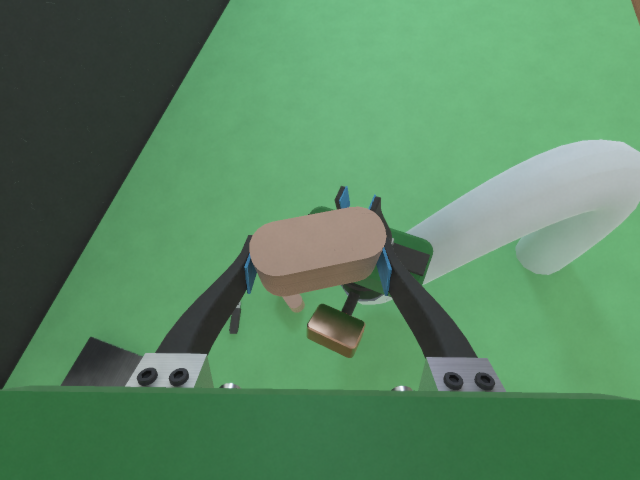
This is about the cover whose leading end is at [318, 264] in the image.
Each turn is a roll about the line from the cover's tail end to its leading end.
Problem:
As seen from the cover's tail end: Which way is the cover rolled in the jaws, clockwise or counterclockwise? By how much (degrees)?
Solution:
13° counterclockwise
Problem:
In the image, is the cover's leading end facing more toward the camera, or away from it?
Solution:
Away
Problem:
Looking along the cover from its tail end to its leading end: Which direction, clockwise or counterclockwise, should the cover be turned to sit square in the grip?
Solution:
Clockwise
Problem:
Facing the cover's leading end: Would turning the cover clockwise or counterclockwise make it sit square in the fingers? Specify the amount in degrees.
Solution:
13° counterclockwise
